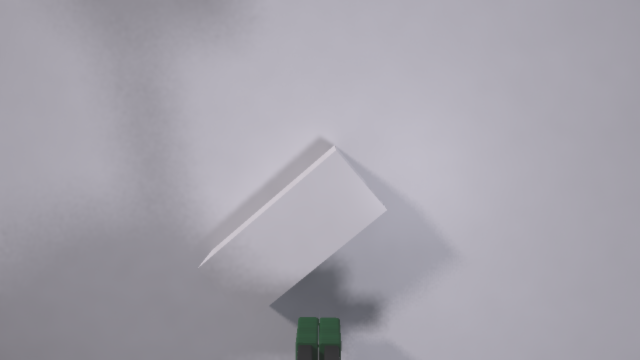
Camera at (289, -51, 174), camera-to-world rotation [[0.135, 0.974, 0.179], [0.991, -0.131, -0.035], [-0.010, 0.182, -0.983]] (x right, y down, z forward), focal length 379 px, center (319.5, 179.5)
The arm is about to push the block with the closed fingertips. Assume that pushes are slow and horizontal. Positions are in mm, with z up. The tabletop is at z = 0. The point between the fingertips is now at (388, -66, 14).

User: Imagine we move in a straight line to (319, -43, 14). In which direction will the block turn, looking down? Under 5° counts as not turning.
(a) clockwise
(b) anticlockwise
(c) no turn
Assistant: b
